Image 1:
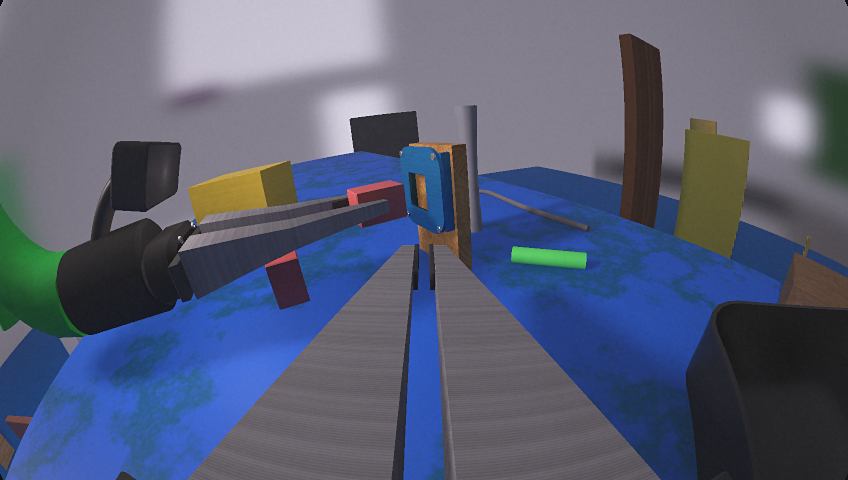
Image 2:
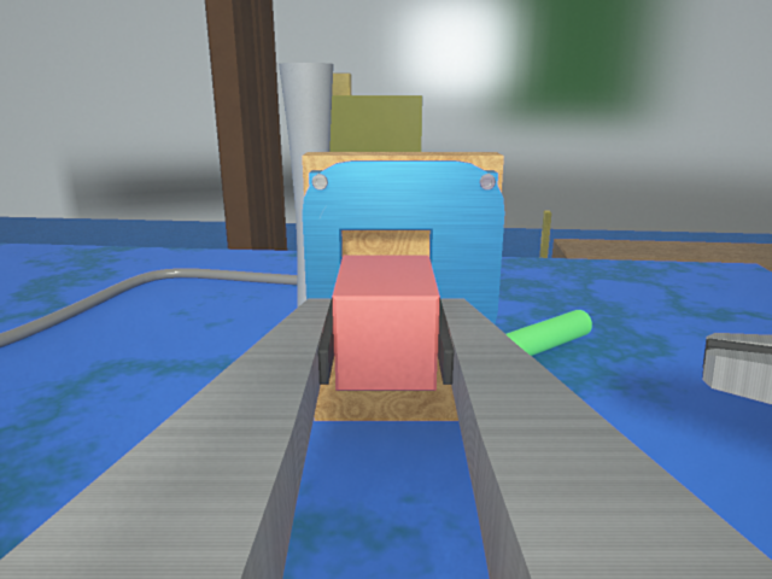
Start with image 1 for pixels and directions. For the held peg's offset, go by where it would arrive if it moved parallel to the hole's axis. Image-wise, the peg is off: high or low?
Low
